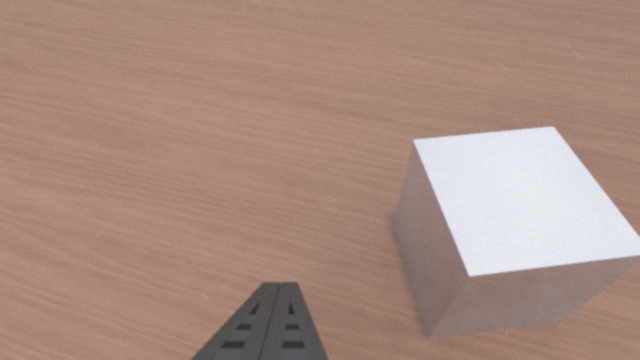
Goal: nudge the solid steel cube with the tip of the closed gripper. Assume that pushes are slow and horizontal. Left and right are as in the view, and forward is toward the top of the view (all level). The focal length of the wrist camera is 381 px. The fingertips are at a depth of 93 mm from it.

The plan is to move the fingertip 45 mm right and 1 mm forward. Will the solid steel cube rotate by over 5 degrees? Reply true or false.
true

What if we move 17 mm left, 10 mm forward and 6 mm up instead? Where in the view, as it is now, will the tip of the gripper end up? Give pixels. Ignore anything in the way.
(215, 259)

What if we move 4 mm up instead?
(279, 303)
